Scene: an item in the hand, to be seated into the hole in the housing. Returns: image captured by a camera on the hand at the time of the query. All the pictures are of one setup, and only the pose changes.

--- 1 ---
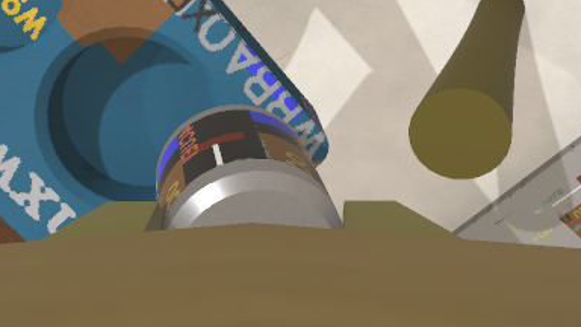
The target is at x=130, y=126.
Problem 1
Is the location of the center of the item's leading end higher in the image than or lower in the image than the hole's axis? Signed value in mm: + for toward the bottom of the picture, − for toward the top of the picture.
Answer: 7.0
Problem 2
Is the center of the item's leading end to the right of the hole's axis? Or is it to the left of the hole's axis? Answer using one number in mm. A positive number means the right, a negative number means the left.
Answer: 19.5
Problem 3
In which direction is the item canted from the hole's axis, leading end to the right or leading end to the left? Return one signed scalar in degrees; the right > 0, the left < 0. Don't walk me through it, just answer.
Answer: -8.2
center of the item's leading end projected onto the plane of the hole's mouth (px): x=232, y=161
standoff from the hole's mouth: 8.0 mm

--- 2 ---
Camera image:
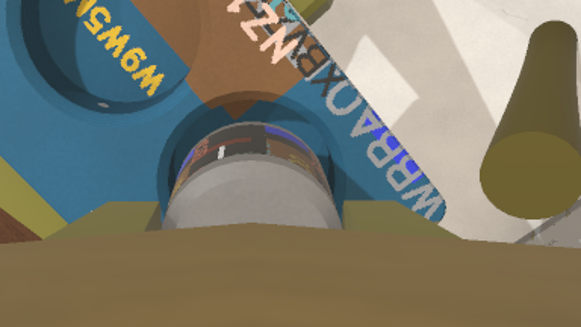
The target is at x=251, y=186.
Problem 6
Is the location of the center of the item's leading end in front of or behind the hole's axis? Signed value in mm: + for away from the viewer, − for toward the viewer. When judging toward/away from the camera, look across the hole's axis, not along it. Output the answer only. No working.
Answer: 0.0
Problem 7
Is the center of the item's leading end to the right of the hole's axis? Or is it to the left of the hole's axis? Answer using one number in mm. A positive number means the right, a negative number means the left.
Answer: 0.0
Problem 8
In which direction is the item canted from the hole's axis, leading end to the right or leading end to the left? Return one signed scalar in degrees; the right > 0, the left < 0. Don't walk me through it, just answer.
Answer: 0.0
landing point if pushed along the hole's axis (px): x=251, y=186
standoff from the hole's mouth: 4.7 mm

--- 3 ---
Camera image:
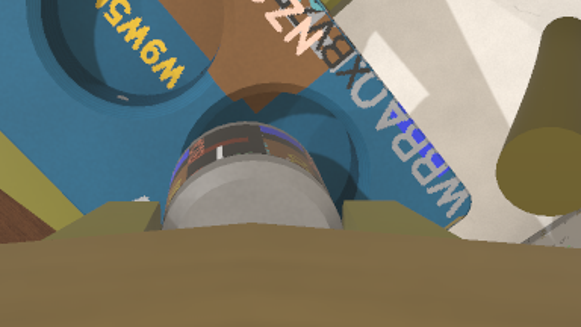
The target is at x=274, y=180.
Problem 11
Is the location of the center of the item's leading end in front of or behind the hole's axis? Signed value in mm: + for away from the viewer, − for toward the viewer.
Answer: 1.5
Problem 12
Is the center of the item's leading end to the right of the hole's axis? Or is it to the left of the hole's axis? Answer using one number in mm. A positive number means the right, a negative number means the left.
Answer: -5.6
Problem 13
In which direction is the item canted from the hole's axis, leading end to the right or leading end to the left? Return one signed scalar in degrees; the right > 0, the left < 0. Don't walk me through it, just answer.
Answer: -2.7
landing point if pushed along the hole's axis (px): x=245, y=188
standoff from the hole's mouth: 2.9 mm

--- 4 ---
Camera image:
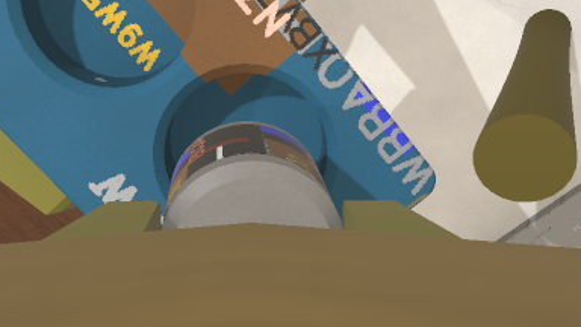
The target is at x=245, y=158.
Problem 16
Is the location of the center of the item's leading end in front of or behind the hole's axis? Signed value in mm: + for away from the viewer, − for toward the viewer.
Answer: 4.1
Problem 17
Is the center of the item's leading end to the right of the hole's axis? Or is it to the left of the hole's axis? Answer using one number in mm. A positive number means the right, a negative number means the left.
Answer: 0.2
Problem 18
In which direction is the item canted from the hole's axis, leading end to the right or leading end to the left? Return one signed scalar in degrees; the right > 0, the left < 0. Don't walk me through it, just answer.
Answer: -2.3
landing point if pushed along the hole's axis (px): x=246, y=178
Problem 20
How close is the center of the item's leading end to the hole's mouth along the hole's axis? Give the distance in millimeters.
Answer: Unclear when looking along the axis: roughly 0 to 15 mm. A side view would help.
